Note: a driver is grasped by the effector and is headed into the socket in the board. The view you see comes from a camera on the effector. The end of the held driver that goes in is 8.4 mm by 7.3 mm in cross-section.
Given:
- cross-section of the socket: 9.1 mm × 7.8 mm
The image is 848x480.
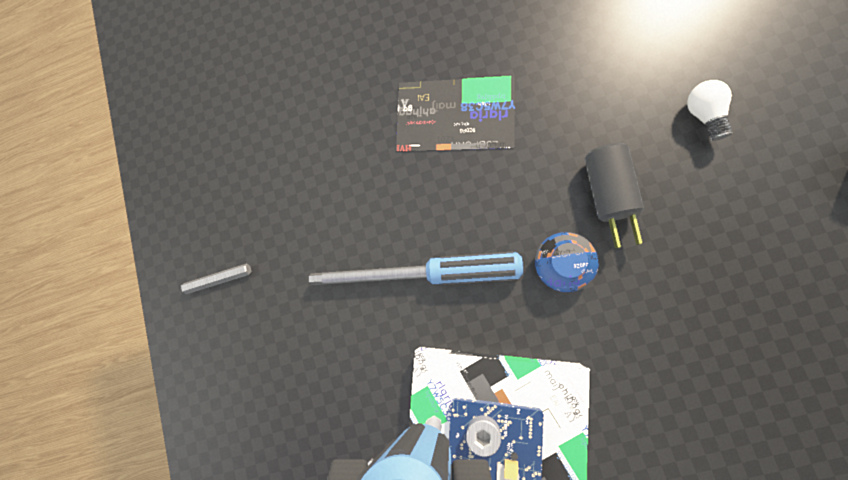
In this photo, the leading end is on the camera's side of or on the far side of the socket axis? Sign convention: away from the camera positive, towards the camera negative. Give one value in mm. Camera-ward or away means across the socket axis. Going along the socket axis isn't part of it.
-8.4
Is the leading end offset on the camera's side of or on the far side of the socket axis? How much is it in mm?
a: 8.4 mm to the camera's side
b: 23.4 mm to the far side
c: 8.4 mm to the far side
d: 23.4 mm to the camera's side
a
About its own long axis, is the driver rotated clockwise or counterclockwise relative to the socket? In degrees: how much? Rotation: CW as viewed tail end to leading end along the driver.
counterclockwise, 5°
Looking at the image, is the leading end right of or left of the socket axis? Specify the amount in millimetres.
left, 27.0 mm
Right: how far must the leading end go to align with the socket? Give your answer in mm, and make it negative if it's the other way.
27.0
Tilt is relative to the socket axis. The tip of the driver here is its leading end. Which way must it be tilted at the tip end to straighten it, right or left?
right
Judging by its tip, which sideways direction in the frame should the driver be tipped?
Right
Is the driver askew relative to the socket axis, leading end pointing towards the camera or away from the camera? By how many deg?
away, 12°
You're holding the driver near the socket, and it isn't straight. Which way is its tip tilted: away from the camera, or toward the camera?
away
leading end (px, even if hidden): (434, 424)
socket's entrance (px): (483, 438)
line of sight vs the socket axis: 18°
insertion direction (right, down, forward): [0.17, 0.13, 0.98]
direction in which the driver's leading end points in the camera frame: [0.07, 0.31, 0.95]
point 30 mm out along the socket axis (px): (482, 458)
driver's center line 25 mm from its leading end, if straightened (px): (426, 440)
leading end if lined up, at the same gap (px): (482, 458)
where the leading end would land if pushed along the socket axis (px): (441, 408)
